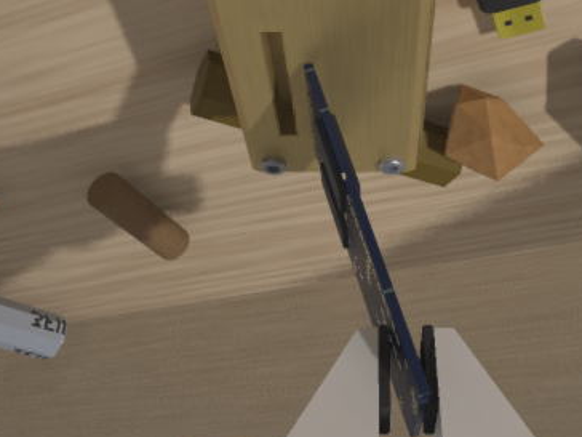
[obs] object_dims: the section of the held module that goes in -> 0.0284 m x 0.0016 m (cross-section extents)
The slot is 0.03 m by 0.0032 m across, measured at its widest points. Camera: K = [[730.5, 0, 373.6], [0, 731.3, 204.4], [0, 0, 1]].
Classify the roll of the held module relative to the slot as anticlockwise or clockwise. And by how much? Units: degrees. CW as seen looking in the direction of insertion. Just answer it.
0°
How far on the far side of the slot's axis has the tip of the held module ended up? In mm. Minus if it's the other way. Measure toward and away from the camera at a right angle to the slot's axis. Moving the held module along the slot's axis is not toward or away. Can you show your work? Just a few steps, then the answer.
Tip at [313, 111], slot at [280, 89]
Gap along the axis ≈ 0.5 mm
Pushed straight in, it lands at [313, 109]
Its miss has a component of 17.0 px further from the camera
Scale that way ≈ 3.26 px/mm
Offset = 17.0 / 3.26 = 5.2 mm
Final answer: +5.2
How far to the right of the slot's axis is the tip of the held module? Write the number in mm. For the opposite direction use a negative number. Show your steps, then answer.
Tip at [313, 111], slot at [280, 89]
Gap along the axis ≈ 0.5 mm
Pushed straight in, it lands at [313, 109]
Its miss has a component of 33.8 px to the right
Scale that way ≈ 5.35 px/mm
Offset = 33.8 / 5.35 = 6.3 mm
Final answer: +6.3
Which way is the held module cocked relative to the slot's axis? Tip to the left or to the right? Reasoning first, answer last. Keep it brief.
Tip at [313, 111]
50 mm back along its center line: [397, 354]
If it were straight, that would be at [300, 368]
The difference has a component of 95.9 px to the right
At about 6.27 px/mm, that's 95.9 / 6.27 = 15.3 mm
Its back end leans asin(15.3 / 50) = 18° that way, so its tip points to the left
Final answer: Left
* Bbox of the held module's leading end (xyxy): [303, 61, 322, 153]
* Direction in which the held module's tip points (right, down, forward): [-0.31, -0.83, 0.46]
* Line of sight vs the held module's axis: 54°
